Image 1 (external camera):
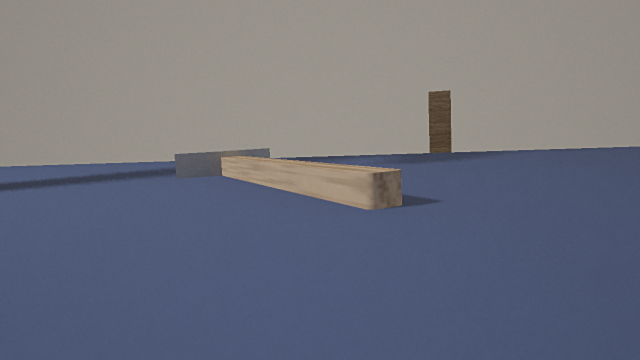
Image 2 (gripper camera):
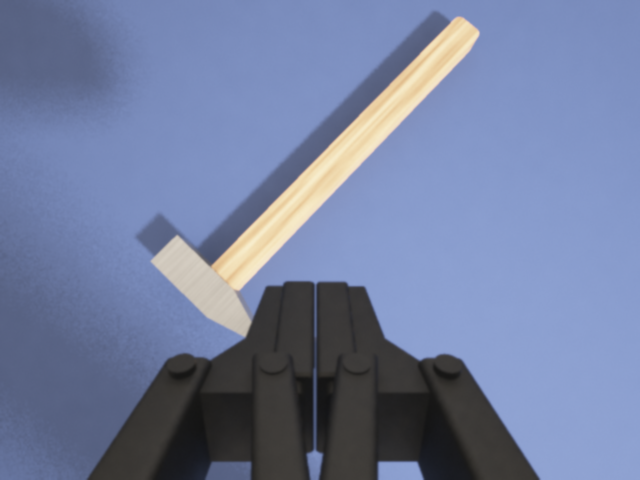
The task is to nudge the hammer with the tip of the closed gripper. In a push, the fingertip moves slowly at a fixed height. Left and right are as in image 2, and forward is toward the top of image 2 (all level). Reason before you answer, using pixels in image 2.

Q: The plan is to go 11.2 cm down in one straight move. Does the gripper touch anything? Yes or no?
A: Path of the gripper's tip: (315, 315) to (315, 313)
Height above the table: 15.0 cm to 3.8 cm
Nothing is in the way.
Answer: No
